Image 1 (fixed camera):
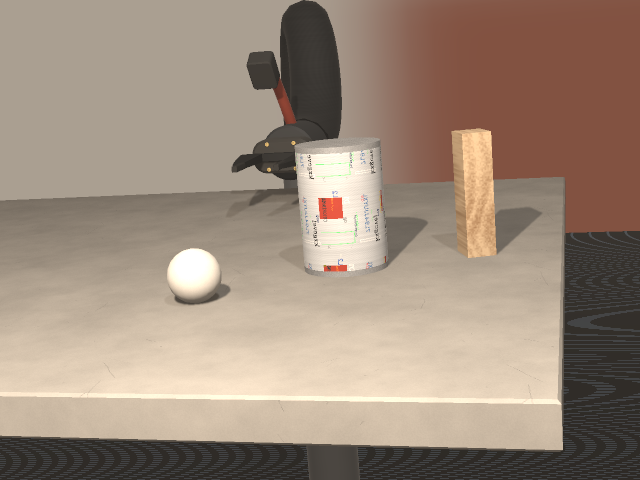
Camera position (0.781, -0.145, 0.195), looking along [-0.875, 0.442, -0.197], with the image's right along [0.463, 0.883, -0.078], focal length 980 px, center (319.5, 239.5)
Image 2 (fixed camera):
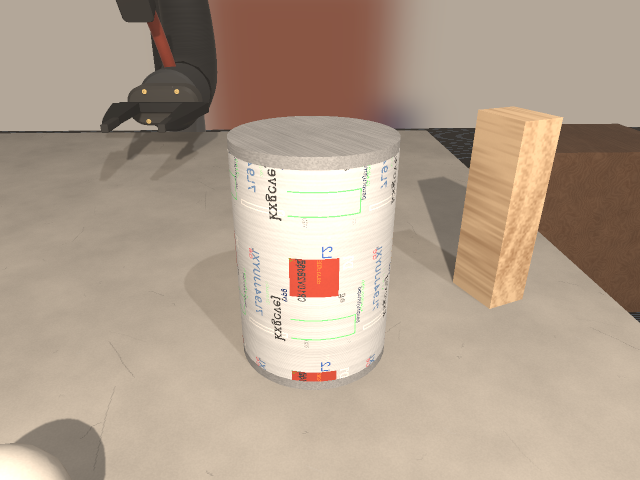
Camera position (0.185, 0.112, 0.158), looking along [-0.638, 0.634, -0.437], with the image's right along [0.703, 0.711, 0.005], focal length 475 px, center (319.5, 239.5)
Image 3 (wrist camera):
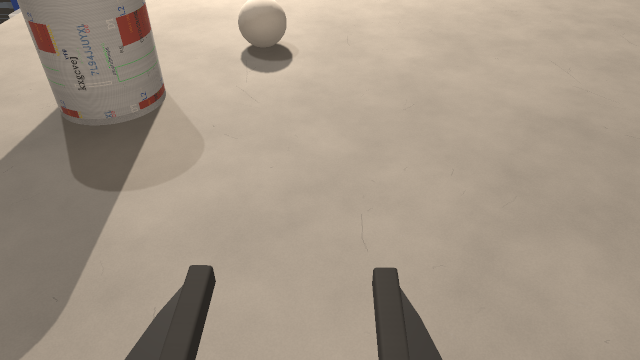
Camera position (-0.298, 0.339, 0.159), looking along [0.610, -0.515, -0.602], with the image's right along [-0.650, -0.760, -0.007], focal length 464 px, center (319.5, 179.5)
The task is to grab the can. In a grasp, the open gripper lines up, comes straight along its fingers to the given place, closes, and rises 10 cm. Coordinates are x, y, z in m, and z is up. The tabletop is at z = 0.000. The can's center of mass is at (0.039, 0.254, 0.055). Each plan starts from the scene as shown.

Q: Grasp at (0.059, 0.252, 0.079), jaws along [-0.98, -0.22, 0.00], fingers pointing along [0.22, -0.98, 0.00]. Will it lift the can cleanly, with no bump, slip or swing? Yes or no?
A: No

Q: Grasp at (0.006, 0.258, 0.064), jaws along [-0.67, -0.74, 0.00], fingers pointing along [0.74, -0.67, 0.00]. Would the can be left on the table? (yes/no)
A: yes
